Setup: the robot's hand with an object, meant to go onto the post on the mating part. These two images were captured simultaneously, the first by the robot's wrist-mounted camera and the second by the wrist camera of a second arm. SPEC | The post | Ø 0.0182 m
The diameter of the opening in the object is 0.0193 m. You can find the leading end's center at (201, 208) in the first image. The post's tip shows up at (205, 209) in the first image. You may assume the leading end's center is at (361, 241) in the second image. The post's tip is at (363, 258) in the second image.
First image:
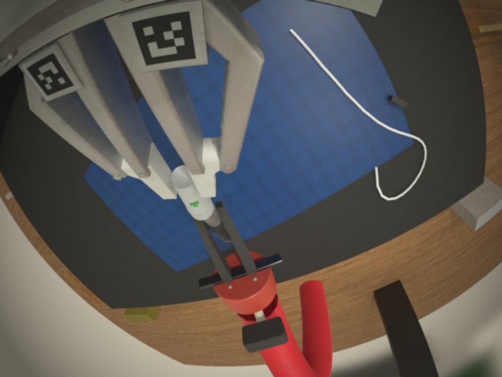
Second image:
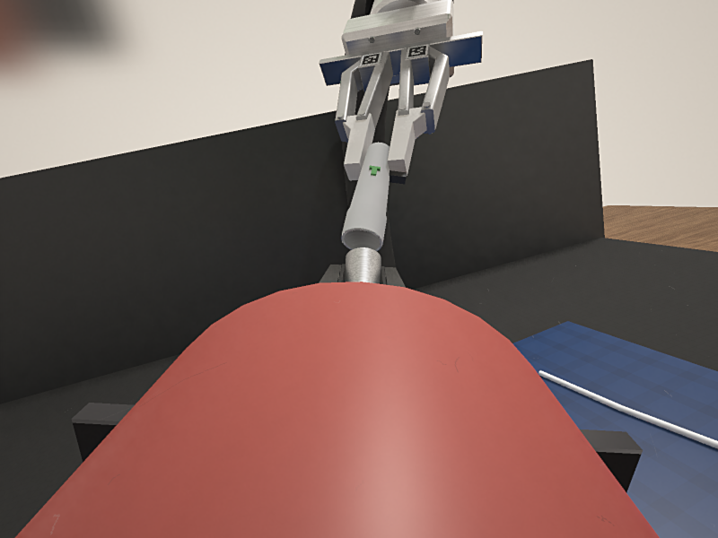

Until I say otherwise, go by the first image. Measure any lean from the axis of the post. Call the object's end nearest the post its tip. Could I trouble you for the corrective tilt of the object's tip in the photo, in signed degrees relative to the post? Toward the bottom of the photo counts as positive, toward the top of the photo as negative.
+1.8°
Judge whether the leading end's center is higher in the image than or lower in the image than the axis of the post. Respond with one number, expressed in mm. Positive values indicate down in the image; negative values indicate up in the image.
+1.9
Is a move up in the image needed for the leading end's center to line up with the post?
Yes
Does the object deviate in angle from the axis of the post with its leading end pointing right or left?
Left
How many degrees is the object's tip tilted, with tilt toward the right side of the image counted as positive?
-7.7°
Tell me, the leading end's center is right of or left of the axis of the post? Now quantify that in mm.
Left, 0.7 mm
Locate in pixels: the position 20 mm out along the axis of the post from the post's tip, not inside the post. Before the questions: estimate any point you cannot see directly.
(199, 202)
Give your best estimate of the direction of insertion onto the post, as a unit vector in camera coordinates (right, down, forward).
[0.08, 0.40, 0.91]
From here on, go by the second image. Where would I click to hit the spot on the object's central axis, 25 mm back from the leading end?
(368, 205)
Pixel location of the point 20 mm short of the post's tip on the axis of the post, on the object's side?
(364, 229)
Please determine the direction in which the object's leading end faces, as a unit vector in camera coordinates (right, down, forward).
[-0.16, 0.84, -0.52]
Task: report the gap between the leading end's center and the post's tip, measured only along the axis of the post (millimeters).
10.1 mm
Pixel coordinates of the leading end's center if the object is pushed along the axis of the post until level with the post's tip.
(360, 256)
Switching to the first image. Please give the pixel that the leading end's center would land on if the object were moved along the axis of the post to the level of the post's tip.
(204, 211)
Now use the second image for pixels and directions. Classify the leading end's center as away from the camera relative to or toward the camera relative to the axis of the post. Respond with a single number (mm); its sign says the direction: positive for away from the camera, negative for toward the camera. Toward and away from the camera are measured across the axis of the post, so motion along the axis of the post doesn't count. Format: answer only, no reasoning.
-1.6
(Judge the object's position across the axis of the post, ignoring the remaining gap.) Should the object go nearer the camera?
No
